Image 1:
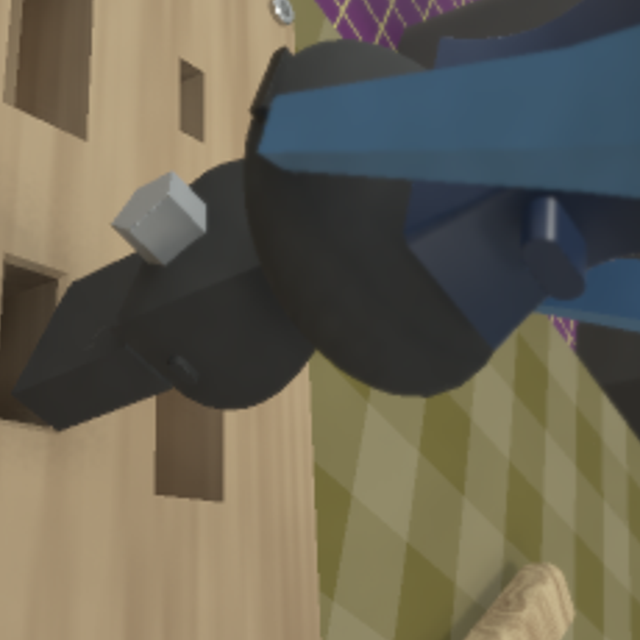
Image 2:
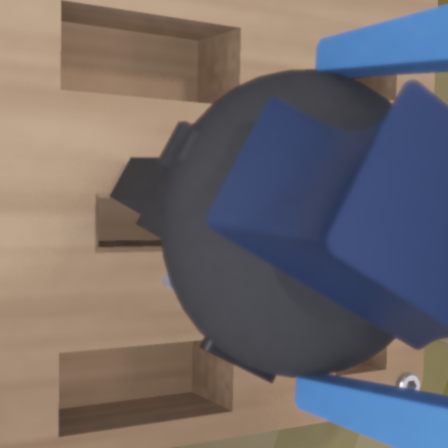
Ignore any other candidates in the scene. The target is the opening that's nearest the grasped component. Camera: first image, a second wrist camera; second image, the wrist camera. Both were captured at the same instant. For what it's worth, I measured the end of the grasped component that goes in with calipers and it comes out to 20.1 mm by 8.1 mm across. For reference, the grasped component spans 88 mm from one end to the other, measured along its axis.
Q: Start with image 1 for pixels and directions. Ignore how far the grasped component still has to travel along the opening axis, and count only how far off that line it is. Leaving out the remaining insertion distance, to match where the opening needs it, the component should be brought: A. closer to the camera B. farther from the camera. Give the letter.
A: A
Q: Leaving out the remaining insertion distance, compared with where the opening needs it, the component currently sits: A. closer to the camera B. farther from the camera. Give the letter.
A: B
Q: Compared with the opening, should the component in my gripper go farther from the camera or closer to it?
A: It should go closer to the camera.
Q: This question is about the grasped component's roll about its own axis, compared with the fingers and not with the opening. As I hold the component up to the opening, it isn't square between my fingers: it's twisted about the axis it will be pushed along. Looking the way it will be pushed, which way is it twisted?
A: Clockwise
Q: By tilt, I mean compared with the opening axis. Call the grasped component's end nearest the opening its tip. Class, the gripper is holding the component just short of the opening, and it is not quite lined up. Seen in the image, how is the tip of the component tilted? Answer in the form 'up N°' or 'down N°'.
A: down 5°
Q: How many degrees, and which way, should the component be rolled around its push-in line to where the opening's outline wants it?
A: 28° counterclockwise.
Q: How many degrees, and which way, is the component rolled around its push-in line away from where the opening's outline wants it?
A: 28° clockwise.
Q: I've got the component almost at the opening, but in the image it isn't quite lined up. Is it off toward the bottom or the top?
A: bottom
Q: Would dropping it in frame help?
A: No
